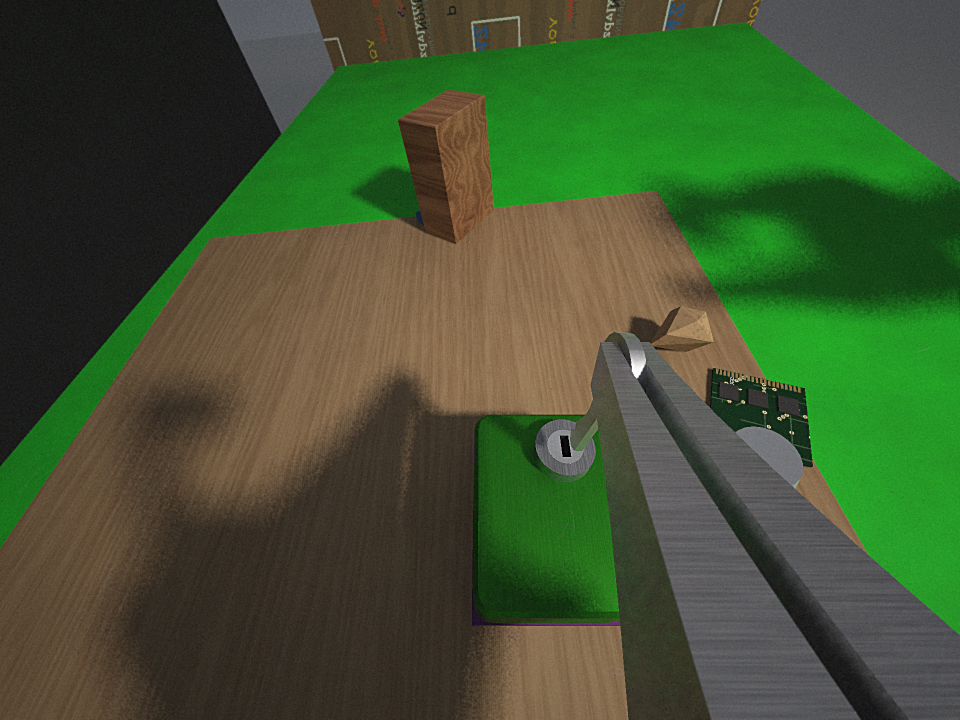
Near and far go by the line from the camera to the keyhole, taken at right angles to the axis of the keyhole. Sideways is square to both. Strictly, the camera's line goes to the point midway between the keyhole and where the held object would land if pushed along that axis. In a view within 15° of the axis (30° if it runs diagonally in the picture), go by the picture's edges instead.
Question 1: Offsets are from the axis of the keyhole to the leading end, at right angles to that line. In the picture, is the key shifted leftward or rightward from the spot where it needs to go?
It's shifted rightward.

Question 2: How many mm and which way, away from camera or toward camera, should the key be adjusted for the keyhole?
4 mm away from the camera.

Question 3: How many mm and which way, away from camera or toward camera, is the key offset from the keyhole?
4 mm toward the camera.

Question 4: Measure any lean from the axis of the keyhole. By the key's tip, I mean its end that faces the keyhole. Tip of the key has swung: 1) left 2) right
1

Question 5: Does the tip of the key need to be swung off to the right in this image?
Yes.
